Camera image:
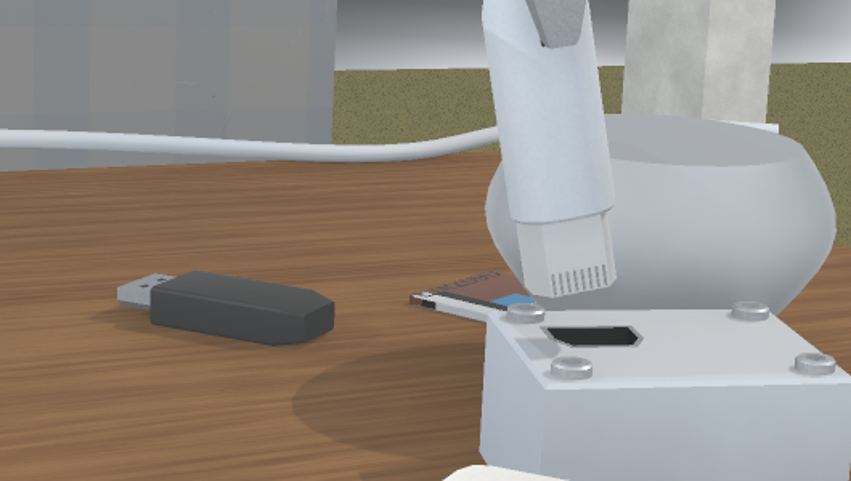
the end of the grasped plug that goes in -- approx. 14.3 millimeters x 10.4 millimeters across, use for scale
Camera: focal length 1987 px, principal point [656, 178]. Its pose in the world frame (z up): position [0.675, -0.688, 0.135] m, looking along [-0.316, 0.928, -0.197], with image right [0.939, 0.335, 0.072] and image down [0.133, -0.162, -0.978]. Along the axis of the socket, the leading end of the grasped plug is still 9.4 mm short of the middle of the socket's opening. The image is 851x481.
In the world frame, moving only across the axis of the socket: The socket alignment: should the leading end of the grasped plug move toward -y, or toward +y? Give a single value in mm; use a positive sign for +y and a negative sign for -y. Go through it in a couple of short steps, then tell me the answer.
Move to the right ≈ 4.2 mm, along [0.94, 0.35, 0.00]
Move further from the camera ≈ 3.6 mm, along [-0.35, 0.94, 0.00]
y: 4.2 × 0.35 + 3.6 × 0.94 = 4.9 mm
Final answer: 4.9
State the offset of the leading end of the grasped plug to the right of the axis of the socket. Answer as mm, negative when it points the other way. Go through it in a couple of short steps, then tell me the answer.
Bottom at [573, 286], socket at [595, 336]
Gap along the axis ≈ 9.4 mm
Pushed straight in, it lands at [570, 341]
Its miss has a component of 24.8 px to the left
Scale that way ≈ 5.98 px/mm
Offset = 24.8 / 5.98 = 4.1 mm
Final answer: -4.1
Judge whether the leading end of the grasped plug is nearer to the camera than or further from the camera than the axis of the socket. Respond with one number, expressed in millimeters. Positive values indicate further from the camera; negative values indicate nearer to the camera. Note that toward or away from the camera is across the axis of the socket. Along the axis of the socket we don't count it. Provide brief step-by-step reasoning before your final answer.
Bottom at [573, 286], socket at [595, 336]
Gap along the axis ≈ 9.4 mm
Pushed straight in, it lands at [570, 341]
Its miss has a component of 6.0 px nearer to the camera
Scale that way ≈ 1.66 px/mm
Offset = 6.0 / 1.66 = 3.6 mm
Final answer: -3.6
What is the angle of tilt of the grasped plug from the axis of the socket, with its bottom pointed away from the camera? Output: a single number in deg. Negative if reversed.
0
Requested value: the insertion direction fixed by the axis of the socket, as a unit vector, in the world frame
[0.00, 0.00, -1.00]
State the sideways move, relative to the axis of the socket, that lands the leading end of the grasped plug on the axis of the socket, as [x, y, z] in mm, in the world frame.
[2.6, 4.8, 0.0]
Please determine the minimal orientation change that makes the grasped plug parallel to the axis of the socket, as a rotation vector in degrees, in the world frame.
[-4, 11, 0]
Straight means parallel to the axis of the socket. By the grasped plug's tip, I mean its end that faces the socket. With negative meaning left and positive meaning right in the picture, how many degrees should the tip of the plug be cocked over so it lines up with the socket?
-11°
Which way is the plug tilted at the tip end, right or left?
Right
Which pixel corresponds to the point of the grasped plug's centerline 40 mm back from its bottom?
[540, 48]
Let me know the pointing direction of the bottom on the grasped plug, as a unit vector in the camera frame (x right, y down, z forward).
[0.13, 0.97, 0.20]
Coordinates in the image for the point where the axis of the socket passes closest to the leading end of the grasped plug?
[599, 282]
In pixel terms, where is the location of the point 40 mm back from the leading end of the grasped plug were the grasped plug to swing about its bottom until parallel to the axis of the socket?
[589, 47]
